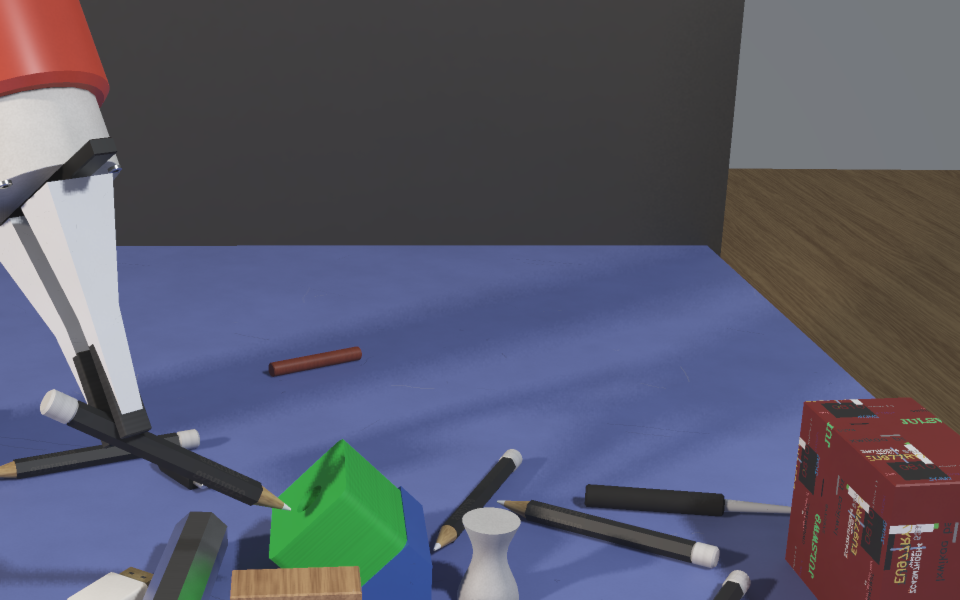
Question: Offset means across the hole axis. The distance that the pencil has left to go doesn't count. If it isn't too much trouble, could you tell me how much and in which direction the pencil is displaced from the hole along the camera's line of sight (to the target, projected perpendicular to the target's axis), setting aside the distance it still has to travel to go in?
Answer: 15.7 mm toward the camera
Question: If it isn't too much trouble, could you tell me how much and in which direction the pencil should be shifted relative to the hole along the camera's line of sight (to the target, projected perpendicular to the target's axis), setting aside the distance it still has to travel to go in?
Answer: 15.7 mm away from the camera
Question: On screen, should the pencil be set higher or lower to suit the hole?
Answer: higher
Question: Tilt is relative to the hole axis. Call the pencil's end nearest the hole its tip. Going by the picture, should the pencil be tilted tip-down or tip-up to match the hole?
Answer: tip-down
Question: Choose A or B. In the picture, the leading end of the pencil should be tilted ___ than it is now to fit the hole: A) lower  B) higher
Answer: A
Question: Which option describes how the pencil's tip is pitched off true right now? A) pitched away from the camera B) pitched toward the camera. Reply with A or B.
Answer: A
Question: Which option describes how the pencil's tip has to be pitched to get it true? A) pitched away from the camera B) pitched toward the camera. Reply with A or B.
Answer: B
